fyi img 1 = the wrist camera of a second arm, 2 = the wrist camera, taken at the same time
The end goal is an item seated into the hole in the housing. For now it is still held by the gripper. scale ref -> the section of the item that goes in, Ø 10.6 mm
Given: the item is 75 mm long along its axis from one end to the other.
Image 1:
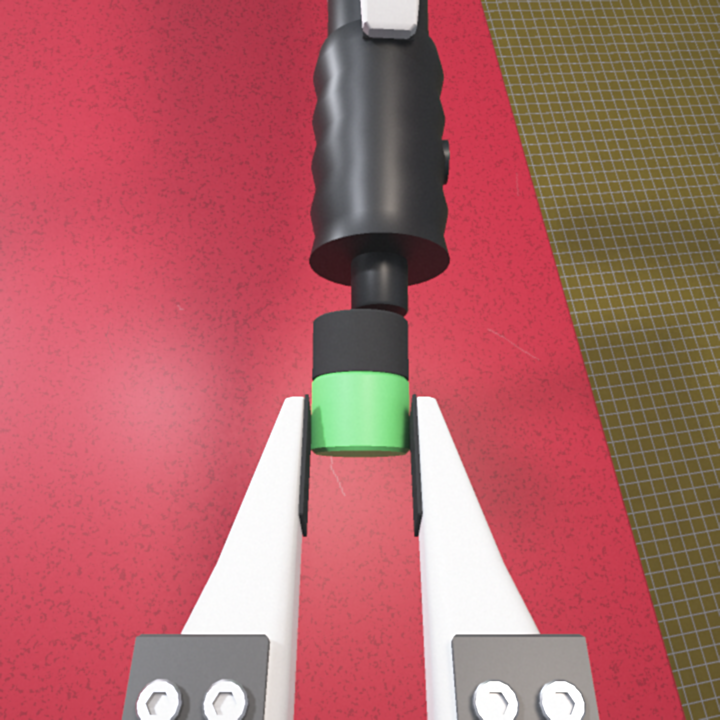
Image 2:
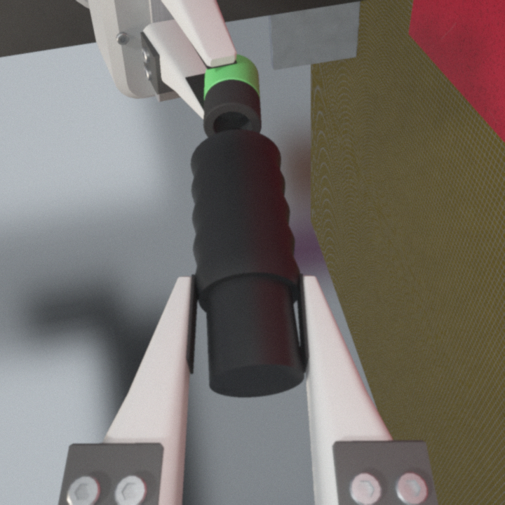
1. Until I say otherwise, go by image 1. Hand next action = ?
Swing the item's back end 3.4 degrees to the near side, pivoting on its leading end. Shift the item 4 mm left and 1 mm to the near side. Then push it straight in.
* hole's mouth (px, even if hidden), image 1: (360, 321)
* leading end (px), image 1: (379, 313)
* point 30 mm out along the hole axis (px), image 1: (360, 169)
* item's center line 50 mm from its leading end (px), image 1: (378, 78)
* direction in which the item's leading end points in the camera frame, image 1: [0.00, 0.97, -0.26]
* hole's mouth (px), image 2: (232, 127)
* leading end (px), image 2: (234, 140)
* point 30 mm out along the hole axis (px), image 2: (233, 205)
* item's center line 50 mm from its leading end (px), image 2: (247, 283)
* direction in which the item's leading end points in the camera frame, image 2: [-0.09, -0.83, 0.55]
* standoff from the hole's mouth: 2 mm
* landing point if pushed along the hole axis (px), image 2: (233, 136)
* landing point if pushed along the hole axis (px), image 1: (379, 322)
